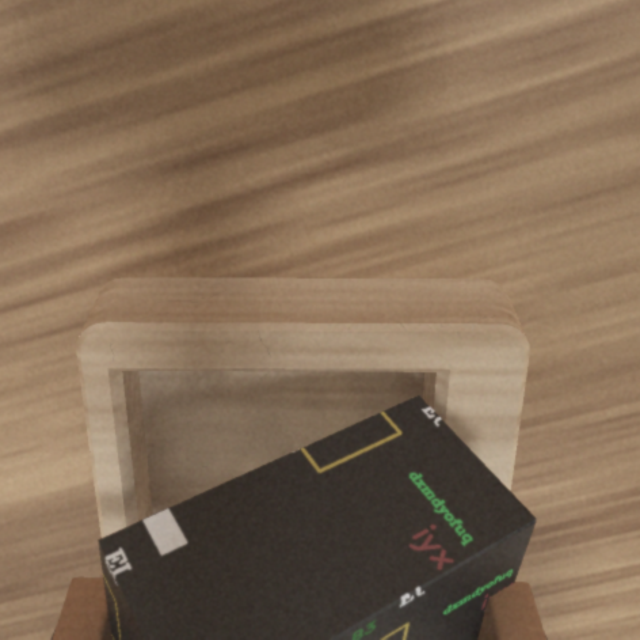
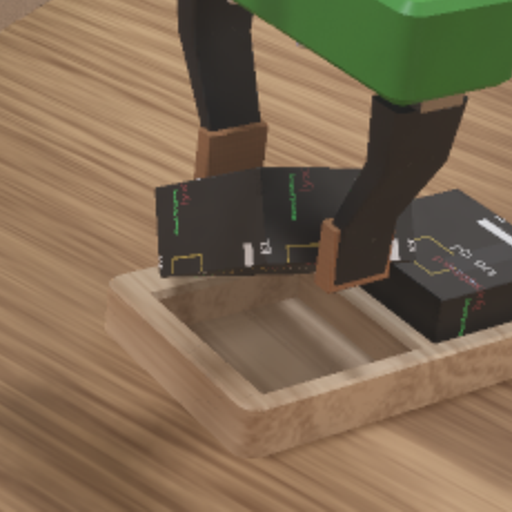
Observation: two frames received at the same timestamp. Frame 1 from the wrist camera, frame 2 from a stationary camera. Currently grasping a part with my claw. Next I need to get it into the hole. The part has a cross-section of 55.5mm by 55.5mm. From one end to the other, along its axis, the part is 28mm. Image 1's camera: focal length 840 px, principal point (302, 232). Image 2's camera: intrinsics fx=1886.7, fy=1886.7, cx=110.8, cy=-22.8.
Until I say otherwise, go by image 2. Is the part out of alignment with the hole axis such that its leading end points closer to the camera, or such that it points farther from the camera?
closer
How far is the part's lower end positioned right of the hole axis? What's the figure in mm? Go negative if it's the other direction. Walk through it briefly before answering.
Leading end at (286, 269), hole at (284, 319)
Gap along the axis ≈ 19.5 mm
Pushed straight in, it lands at (278, 324)
Its miss has a component of 5.2 px left
Scale that way ≈ 3.26 px/mm
Offset = 5.2 / 3.26 = 1.6 mm
Answer: -1.6
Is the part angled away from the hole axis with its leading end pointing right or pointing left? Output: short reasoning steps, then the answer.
Leading end at (286, 269)
20 mm back along its center line: (281, 203)
If it were straight, that would be at (294, 211)
The difference has a component of 14.0 px left
At about 3.32 px/mm, that's 14.0 / 3.32 = 4.2 mm
Its back end leans asin(4.2 / 20) = 12° that way, so its leading end points right
Answer: right
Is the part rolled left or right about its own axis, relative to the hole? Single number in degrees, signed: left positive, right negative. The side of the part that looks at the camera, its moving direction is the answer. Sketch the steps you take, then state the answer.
Across its leading end, its midline runs from (211, 271) to (357, 268)
Matched to the hole, that would run from (211, 271) to (357, 268)
So it's rolled about 0°
Answer: 0
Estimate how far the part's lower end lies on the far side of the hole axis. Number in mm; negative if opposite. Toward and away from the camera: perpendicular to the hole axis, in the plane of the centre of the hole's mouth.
-3.5
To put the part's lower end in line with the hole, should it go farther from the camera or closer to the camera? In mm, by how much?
farther, 3.5 mm
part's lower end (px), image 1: (267, 566)
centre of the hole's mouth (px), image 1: (280, 500)
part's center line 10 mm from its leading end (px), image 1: (298, 615)
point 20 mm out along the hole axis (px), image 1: (277, 584)
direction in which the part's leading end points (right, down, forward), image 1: [-0.53, -0.52, 0.68]
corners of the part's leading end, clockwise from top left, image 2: (159, 277), (266, 264), (416, 261), (303, 274)
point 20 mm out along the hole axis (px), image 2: (292, 263)
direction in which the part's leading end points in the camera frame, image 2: [0.05, 0.98, -0.20]
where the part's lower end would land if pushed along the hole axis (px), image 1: (271, 486)
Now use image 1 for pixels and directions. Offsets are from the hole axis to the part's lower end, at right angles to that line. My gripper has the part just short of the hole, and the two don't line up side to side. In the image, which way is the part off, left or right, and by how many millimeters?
Left, 1.8 mm
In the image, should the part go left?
No
